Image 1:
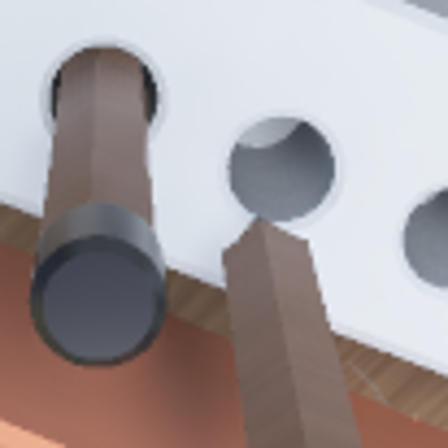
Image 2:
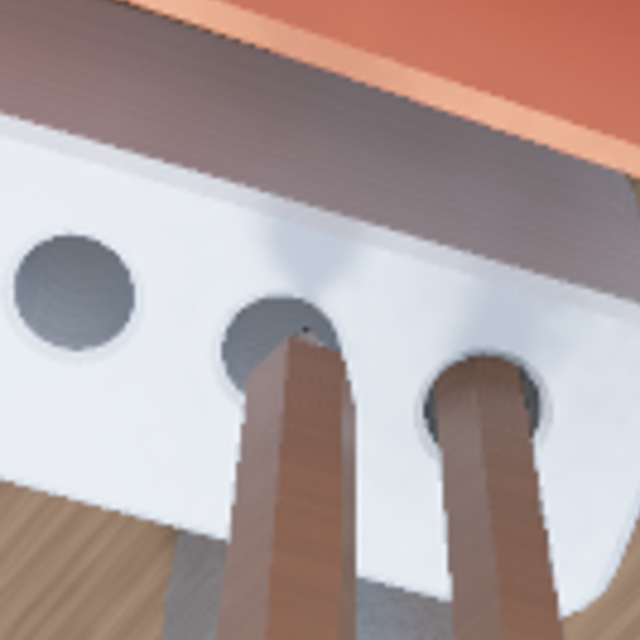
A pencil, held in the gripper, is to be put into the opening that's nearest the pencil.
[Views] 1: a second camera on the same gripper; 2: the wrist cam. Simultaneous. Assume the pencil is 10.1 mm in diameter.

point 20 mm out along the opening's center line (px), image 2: (275, 438)
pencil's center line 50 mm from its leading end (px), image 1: (291, 393)
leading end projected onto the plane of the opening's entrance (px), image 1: (254, 209)
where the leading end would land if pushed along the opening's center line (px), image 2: (306, 313)
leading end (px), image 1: (257, 220)

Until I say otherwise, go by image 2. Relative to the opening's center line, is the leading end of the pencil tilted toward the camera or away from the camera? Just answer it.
away

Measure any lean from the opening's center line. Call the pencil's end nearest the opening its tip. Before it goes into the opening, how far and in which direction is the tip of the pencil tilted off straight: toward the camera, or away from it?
3° away from the camera
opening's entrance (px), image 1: (281, 171)
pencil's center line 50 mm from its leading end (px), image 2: (293, 532)
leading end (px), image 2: (305, 333)
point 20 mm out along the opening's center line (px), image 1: (296, 214)

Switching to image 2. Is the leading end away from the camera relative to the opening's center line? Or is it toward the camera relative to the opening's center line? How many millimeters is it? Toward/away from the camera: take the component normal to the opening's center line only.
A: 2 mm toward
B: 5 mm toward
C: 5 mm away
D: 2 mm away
B

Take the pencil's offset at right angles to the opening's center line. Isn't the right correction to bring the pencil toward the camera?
No
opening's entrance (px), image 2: (281, 356)
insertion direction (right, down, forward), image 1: [0.02, -0.29, 0.96]

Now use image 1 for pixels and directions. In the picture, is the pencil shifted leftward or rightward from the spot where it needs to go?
It's shifted leftward.
